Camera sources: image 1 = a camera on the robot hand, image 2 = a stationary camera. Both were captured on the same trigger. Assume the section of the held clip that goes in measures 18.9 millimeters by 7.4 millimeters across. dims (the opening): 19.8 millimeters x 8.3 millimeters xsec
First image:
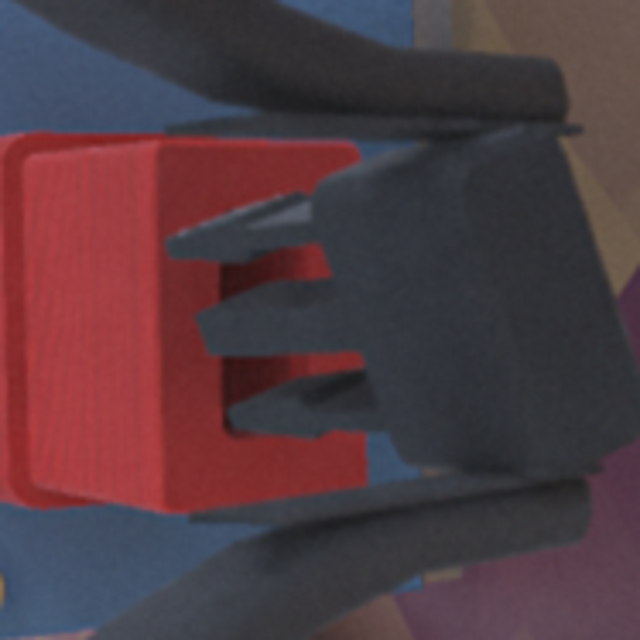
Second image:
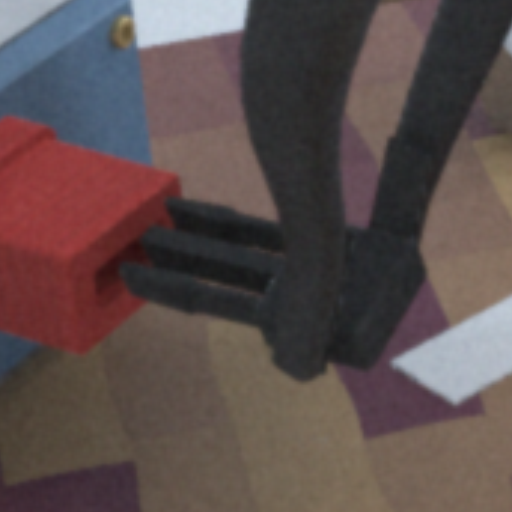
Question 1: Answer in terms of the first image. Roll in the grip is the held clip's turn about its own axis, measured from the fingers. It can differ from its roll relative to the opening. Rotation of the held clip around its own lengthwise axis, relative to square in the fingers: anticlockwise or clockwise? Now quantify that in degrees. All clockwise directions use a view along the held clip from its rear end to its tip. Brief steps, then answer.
Across its tip, its midline runs from [201, 224] to [271, 412]
Square in the fingers, that would run from [230, 217] to [242, 420]
So it's rolled about 19° anticlockwise
Answer: anticlockwise, 19 degrees

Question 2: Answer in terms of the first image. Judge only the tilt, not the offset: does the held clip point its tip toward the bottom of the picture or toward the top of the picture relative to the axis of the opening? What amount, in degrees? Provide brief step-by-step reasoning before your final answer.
Tip at [236, 319]
30 mm back along its center line: [415, 309]
If it were straight, that would be at [417, 326]
The difference has a component of 17.0 px toward the top of the picture
At about 13.65 px/mm, that's 17.0 / 13.65 = 1.2 mm
Its rear end leans asin(1.2 / 30) = 2° that way, so its tip points toward the bottom of the picture
Answer: down, 2 degrees

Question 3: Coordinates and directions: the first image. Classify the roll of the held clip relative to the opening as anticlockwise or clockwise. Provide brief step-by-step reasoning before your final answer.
Across its tip, its midline runs from [201, 224] to [271, 412]
Matched to the opening, that would run from [232, 217] to [240, 420]
So it's rolled about 20° anticlockwise
Answer: anticlockwise

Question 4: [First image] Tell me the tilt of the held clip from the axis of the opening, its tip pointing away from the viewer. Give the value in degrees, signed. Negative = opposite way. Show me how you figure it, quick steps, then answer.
If it were straight, the held clip would be seen about 26° from end-on
It's seen about 25° from end-on
Its rear end leans 26 - 25 = 1° toward the viewer, so its tip points away from the viewer
Answer: 1

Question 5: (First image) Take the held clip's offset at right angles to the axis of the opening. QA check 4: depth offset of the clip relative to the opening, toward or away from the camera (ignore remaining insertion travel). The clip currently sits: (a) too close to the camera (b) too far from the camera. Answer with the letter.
a

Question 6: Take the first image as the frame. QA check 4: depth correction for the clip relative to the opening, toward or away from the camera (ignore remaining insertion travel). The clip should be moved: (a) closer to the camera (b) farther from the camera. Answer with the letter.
b
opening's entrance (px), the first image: [264, 323]
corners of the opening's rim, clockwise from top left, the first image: [217, 209], [304, 208], [309, 435], [222, 441]
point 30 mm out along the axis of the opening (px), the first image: [443, 331]
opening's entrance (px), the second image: [131, 263]
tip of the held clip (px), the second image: [149, 245]
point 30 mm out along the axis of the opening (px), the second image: [274, 305]
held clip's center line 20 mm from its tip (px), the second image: [247, 269]
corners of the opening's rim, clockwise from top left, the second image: [93, 272], [163, 215], [168, 255], [98, 313]
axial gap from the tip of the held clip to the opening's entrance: 4.1 mm
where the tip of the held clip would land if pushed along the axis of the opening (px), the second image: [130, 239]
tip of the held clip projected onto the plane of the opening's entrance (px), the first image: [215, 318]

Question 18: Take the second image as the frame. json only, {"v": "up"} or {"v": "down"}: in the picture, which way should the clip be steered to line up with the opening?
{"v": "down"}

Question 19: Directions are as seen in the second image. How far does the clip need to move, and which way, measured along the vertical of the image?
3.9 mm toward the bottom
